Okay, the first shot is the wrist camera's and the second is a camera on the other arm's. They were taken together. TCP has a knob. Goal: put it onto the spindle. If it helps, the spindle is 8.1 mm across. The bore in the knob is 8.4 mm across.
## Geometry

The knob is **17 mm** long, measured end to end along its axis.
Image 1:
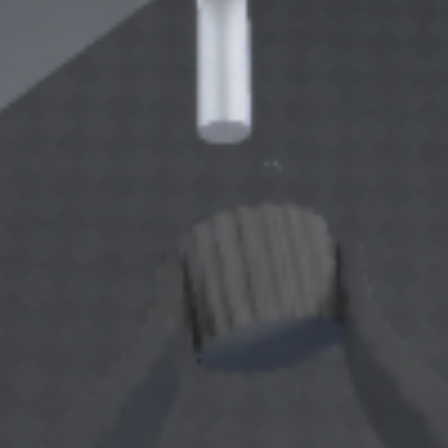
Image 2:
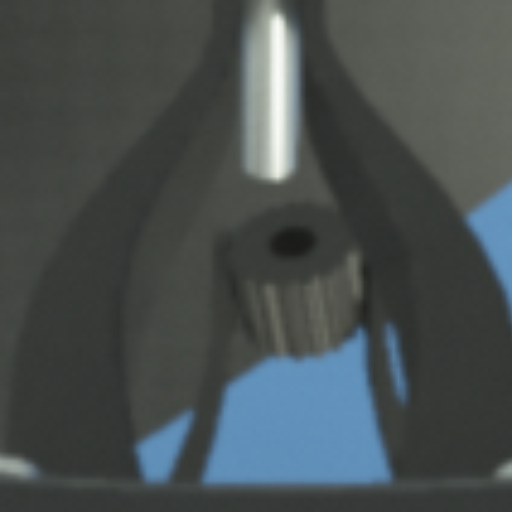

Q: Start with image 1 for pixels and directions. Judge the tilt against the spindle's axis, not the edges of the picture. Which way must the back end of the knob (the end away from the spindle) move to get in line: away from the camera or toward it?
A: Away from the camera

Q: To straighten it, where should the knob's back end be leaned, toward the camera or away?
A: It should be leaned away from the camera.

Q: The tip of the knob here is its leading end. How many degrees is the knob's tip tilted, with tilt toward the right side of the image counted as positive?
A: -8°

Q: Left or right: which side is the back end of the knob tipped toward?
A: Right

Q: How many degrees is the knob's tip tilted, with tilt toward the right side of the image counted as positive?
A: -8°

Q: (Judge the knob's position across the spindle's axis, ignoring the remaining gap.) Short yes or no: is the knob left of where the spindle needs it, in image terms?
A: No

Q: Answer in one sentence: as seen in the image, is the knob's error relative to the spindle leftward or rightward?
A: Its error is rightward.
